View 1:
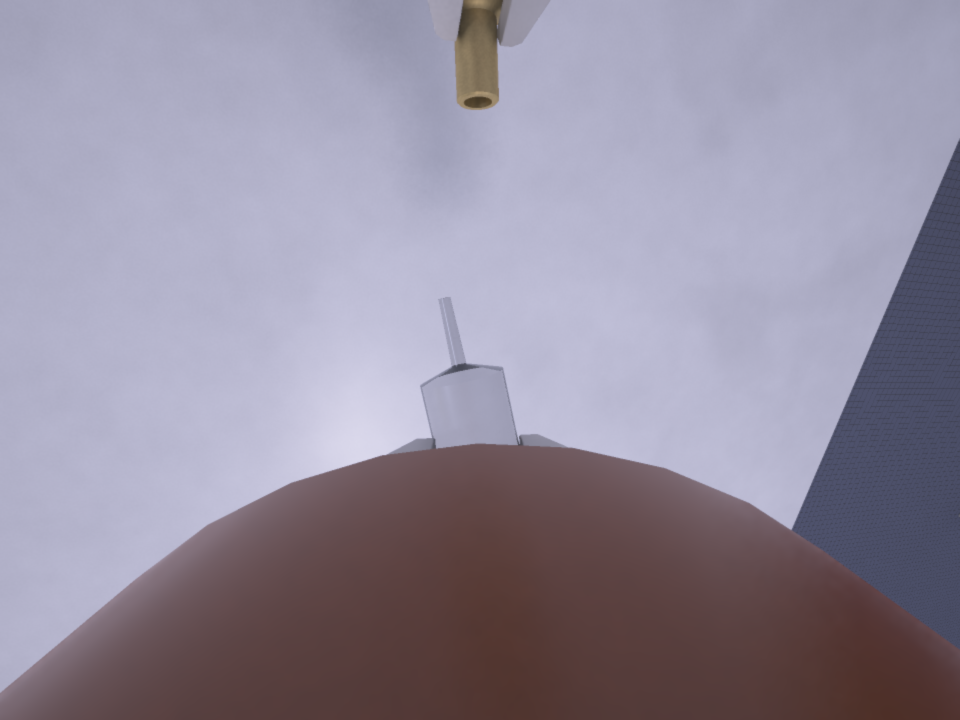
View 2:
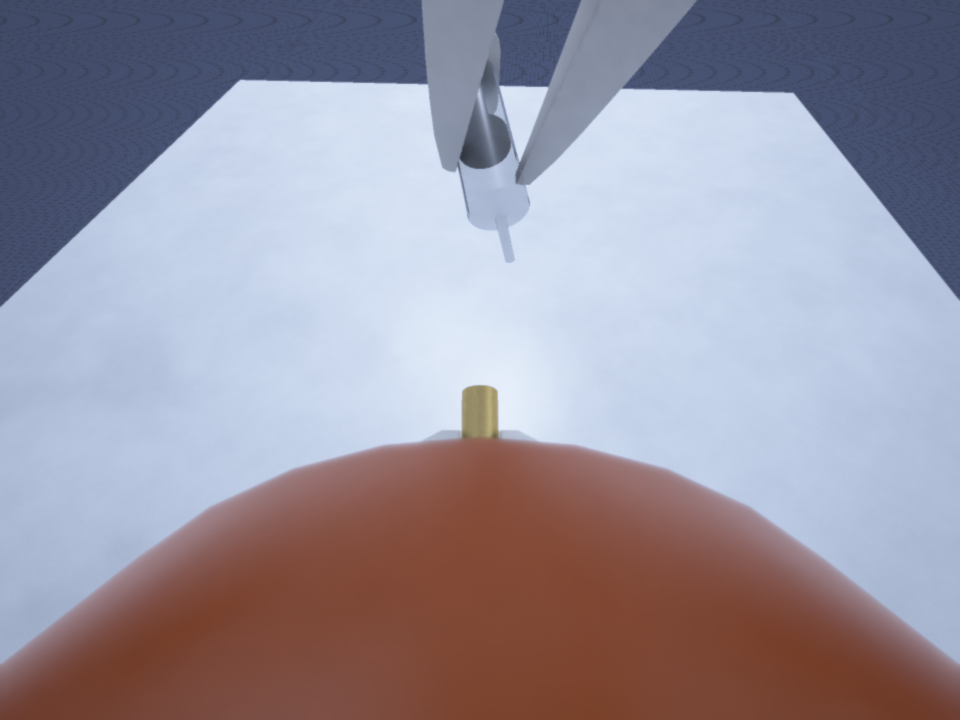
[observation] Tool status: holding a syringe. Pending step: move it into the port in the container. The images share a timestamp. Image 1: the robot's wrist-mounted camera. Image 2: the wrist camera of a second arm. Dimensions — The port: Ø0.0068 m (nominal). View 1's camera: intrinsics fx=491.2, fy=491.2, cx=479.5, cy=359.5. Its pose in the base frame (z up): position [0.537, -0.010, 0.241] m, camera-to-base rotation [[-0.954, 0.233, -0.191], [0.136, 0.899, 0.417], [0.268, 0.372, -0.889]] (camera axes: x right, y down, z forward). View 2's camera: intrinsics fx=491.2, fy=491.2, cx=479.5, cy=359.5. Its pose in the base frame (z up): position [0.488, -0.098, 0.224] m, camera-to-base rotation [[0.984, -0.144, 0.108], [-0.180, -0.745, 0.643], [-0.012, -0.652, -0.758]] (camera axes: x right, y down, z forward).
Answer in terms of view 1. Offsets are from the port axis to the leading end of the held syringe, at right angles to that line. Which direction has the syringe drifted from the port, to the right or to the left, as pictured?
It has drifted to the left.
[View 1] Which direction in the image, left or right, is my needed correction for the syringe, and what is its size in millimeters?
Right, 9.9 mm
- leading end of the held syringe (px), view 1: [444, 298]
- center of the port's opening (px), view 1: [477, 102]
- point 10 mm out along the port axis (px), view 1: [479, 146]
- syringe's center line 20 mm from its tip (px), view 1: [461, 376]
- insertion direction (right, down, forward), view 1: [-0.04, -0.99, -0.11]
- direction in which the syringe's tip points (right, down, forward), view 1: [-0.21, -0.97, -0.11]
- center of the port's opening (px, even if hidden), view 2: [479, 390]
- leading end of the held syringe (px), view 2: [510, 260]
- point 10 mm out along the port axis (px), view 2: [479, 358]
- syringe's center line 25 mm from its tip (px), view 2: [495, 198]
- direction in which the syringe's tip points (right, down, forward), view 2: [0.17, 0.91, -0.37]
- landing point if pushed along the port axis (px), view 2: [514, 393]
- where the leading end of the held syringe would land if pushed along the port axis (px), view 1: [435, 103]
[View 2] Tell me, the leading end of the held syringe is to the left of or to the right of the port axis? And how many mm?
9.6 mm right
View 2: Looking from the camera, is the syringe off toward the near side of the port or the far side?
Far side
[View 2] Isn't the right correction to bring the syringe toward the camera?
Yes
